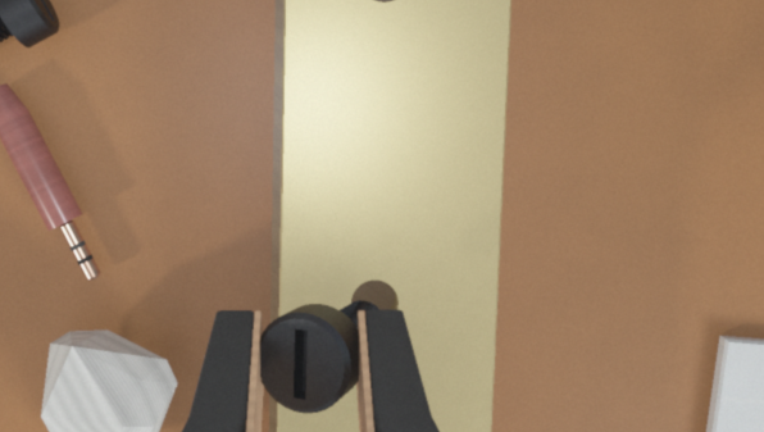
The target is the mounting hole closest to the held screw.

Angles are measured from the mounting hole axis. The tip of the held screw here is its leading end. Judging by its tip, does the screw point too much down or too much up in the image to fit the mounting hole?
down

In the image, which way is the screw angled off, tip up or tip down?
Tip down

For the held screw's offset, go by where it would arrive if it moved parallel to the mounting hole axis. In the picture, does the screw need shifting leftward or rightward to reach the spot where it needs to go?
It needs shifting rightward.

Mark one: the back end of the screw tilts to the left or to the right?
left

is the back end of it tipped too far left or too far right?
left
